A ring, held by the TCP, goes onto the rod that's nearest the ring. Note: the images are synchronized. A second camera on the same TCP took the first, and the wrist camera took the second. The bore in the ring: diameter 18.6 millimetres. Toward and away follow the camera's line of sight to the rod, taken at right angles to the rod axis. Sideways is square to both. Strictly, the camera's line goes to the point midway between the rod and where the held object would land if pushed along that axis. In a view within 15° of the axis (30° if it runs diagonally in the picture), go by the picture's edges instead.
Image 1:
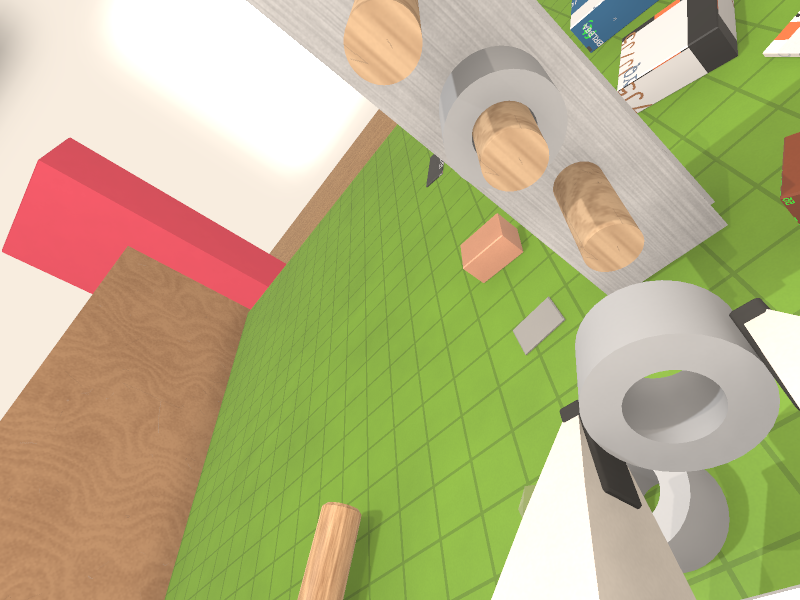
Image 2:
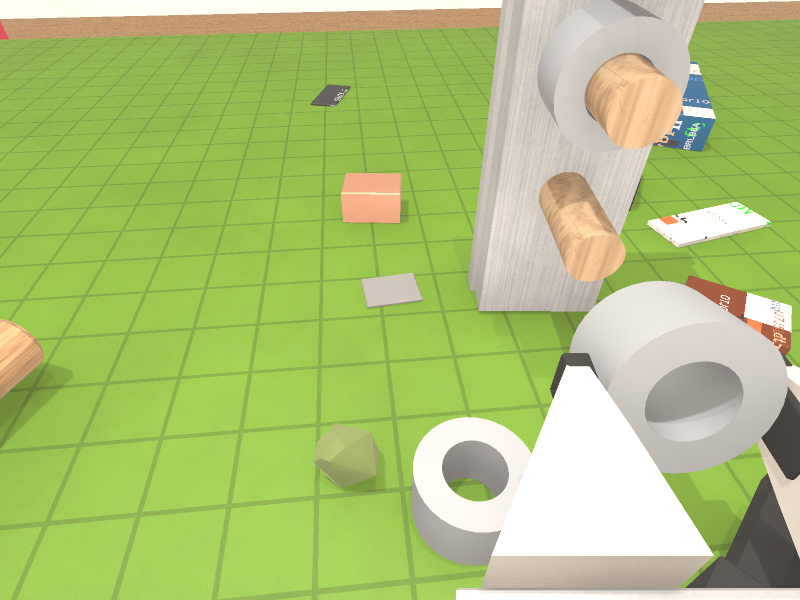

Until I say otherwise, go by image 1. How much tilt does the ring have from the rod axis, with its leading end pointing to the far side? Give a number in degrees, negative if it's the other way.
18

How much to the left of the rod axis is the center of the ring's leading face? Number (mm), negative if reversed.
2.3
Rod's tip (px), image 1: (613,248)
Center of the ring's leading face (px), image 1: (654,346)
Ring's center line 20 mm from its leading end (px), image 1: (671,402)
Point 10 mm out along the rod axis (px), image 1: (624,269)
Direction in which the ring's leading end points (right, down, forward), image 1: [0.26, -0.49, 0.83]
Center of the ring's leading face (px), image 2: (643,349)
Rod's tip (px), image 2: (595,259)
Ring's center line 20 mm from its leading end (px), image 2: (688,397)
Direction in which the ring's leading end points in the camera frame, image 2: [0.01, -0.39, 0.92]
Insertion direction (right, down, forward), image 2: [0.00, -0.67, 0.74]
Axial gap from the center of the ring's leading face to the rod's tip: 40.2 mm
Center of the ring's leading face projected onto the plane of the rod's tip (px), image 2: (593,249)
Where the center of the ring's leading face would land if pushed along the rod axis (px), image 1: (602,246)
